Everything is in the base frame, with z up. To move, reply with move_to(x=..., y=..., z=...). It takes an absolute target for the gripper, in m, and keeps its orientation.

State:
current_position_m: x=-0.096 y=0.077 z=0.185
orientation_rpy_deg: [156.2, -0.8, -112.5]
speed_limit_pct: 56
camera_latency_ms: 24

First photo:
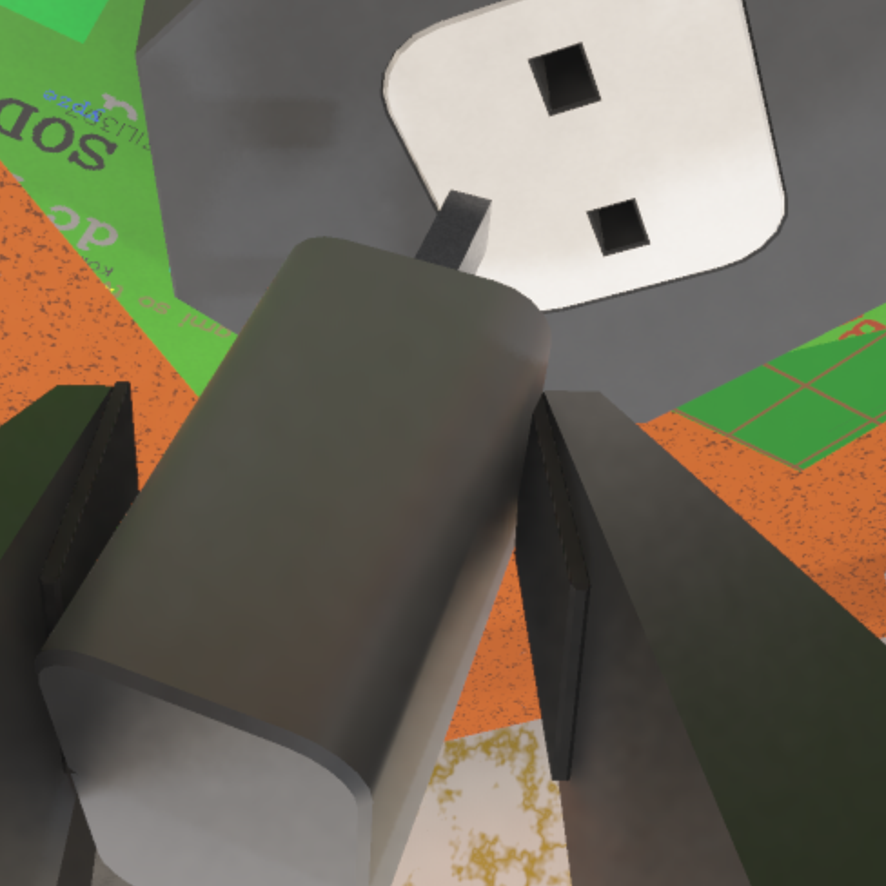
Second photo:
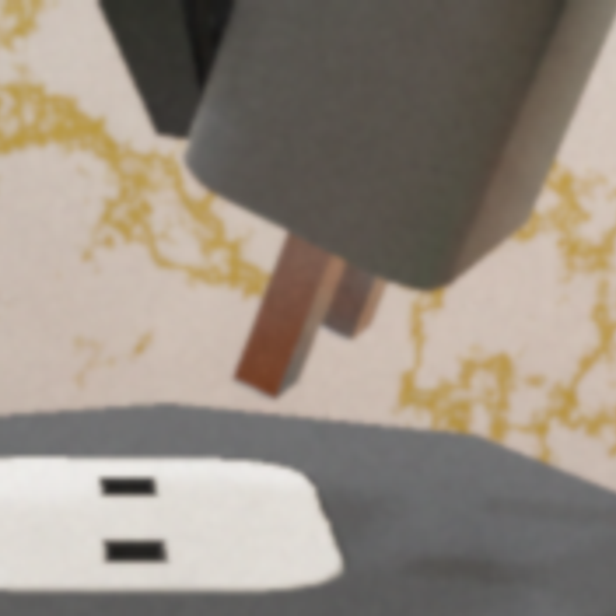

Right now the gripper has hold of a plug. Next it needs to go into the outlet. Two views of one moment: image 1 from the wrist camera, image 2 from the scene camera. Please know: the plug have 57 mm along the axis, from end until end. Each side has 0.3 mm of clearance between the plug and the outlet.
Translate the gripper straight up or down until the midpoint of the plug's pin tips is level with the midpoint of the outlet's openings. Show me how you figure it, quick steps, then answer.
Now at x=-0.096 y=0.077 z=0.185
Move by x=0.000 y=0.000 z=-0.015
x: -0.096 + 0.000 = -0.096
y: 0.077 + 0.000 = 0.077
z: 0.185 - 0.015 = 0.170
So: move_to(x=-0.096, y=0.077, z=0.170)

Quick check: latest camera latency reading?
24 ms
